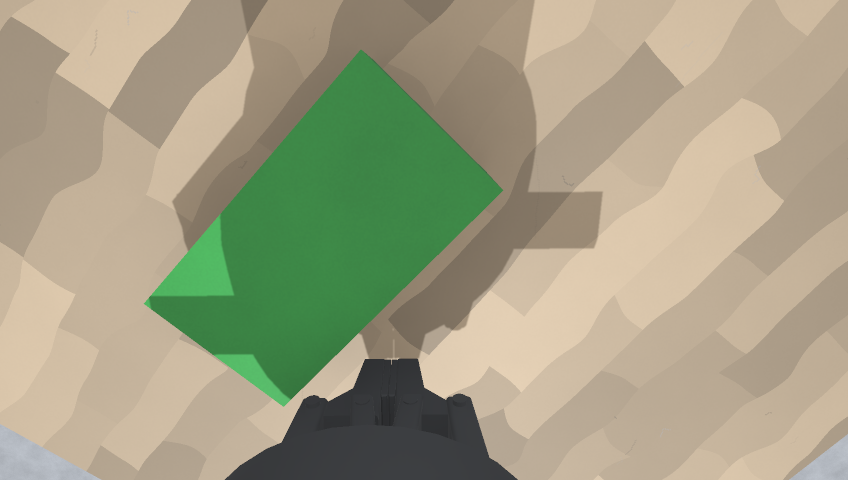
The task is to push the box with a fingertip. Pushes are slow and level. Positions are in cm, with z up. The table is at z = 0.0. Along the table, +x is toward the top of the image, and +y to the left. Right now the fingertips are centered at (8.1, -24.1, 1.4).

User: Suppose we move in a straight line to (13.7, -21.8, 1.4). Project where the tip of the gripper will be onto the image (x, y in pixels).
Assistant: (318, 233)

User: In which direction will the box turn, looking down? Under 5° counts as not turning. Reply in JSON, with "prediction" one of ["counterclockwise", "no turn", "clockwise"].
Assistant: {"prediction": "clockwise"}

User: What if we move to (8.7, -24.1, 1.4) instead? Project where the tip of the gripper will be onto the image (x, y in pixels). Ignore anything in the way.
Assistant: (391, 363)

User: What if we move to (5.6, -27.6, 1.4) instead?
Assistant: (481, 435)

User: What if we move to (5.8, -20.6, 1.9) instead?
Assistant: (298, 441)

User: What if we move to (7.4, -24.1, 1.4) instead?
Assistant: (392, 394)
